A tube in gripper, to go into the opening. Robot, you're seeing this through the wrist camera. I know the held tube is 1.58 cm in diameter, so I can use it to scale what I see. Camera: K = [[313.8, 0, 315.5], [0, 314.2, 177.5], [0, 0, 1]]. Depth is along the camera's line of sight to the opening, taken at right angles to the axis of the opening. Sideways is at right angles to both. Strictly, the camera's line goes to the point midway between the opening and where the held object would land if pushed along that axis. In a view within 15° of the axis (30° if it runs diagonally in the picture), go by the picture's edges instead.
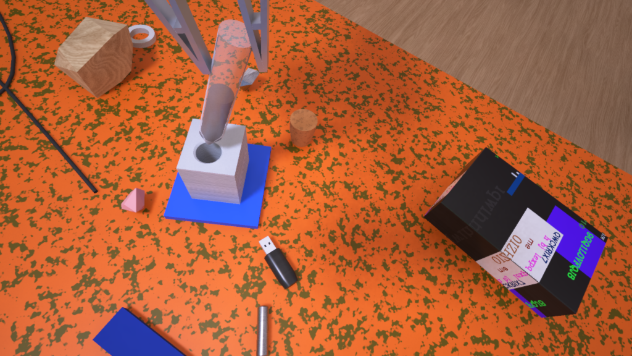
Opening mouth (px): (208, 151)
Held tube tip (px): (208, 142)
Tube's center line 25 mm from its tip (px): (214, 121)
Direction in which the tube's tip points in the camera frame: [-0.41, 0.40, 0.82]
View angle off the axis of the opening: 34°
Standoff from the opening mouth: 4 mm
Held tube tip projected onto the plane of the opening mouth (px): (209, 145)
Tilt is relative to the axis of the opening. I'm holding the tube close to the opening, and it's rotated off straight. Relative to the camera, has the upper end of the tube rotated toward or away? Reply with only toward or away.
toward
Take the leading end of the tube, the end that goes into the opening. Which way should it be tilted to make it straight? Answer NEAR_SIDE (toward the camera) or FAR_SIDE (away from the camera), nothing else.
NEAR_SIDE
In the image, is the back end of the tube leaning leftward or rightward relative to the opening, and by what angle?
Rightward, 15°
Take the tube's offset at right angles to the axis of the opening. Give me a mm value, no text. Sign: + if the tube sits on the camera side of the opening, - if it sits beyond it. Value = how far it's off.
-5
